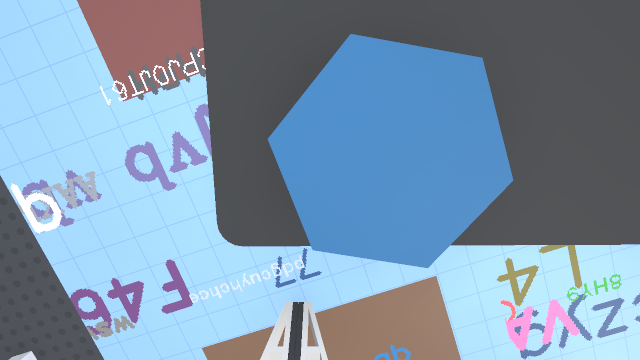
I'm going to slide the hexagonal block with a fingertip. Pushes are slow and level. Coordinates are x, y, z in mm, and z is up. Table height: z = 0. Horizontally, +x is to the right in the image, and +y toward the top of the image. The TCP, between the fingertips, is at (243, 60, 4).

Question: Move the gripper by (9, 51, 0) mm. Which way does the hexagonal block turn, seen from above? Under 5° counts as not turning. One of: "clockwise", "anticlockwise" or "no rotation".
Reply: clockwise
